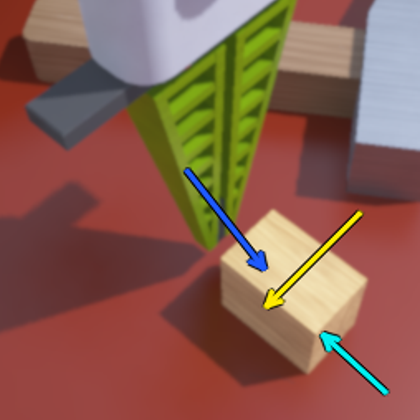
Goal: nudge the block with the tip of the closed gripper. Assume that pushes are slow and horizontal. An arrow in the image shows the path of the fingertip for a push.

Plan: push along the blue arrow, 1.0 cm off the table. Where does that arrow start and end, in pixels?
From [187, 170] to [263, 267]

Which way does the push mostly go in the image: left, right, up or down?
down

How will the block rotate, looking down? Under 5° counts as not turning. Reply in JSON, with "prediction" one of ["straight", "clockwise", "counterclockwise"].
{"prediction": "straight"}
